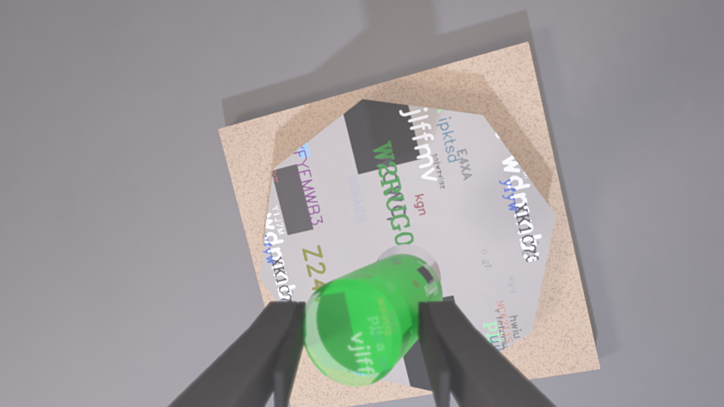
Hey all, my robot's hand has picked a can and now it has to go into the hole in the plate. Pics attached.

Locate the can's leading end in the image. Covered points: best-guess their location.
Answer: [405, 291]

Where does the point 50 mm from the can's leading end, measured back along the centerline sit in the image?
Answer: [358, 325]

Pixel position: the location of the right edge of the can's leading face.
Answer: [438, 294]

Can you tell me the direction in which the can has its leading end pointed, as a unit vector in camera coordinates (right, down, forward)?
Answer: [0.36, -0.02, 0.93]

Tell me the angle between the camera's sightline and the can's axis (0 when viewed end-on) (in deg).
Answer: 19°

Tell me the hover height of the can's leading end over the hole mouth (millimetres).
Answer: 36 mm

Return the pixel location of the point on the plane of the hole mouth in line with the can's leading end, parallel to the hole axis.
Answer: [411, 269]

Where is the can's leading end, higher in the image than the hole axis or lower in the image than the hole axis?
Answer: higher

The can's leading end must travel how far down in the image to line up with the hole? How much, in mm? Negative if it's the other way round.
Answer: 4

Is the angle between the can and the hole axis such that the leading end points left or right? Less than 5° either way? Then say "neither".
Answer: right

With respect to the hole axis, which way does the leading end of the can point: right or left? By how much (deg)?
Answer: right, 11°

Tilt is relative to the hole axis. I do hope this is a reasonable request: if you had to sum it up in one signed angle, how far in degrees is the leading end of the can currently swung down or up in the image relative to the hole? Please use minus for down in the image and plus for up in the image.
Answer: -4°

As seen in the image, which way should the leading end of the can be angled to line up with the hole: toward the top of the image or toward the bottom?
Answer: top

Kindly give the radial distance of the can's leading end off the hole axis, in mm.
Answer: 5 mm
